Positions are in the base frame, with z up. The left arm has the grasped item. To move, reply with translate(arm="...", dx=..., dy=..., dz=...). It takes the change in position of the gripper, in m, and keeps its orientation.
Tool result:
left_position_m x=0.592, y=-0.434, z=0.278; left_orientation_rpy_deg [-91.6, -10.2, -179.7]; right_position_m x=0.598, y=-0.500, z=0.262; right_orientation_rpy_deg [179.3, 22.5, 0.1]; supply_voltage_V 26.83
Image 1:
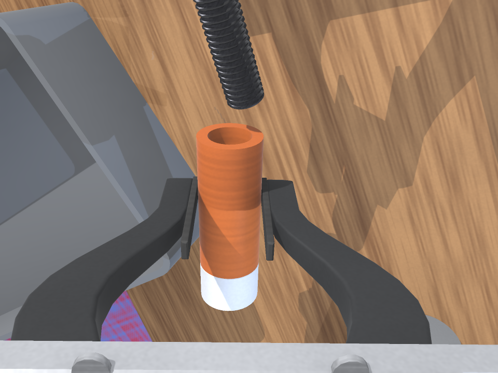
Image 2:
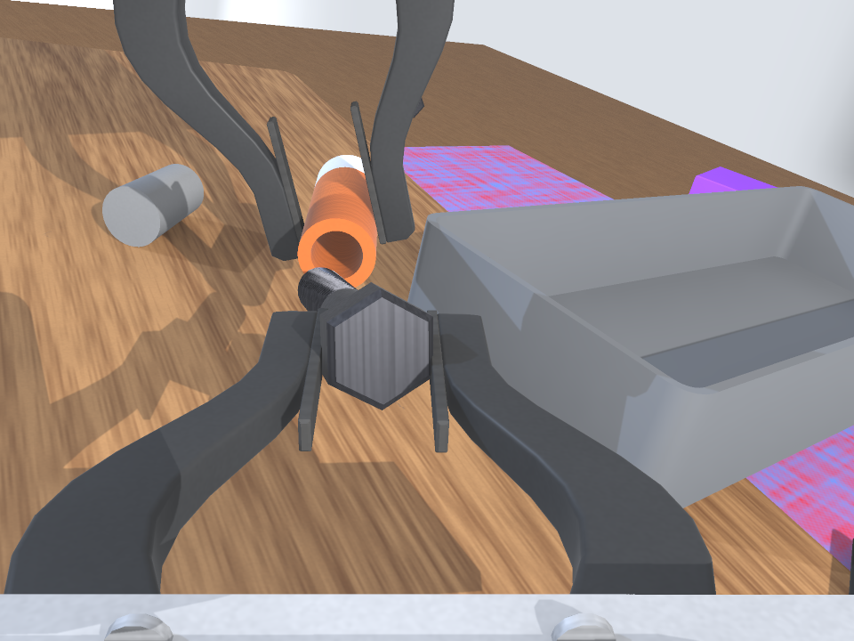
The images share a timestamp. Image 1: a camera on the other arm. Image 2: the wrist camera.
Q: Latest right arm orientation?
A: [179.3, 22.5, 0.1]
